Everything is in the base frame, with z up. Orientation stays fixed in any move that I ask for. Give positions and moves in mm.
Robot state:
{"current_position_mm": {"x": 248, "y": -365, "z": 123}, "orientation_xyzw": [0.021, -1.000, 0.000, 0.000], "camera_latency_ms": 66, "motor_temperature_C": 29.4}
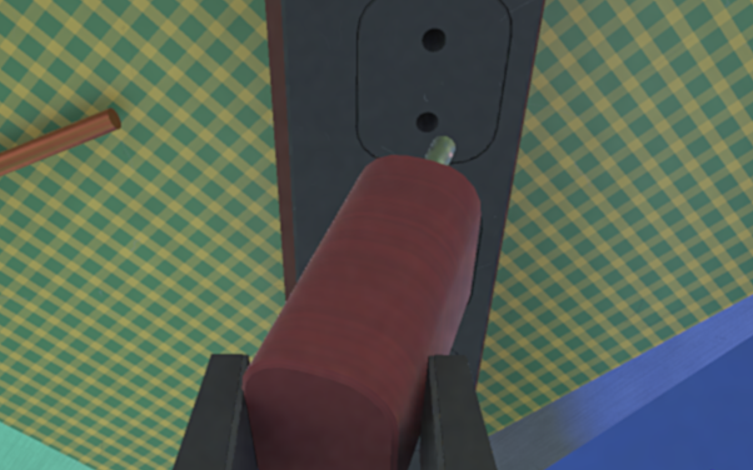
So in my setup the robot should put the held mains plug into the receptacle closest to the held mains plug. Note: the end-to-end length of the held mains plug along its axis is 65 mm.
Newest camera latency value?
66 ms
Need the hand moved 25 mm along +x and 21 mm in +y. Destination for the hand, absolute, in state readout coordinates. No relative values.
{"x": 273, "y": -344, "z": 123}
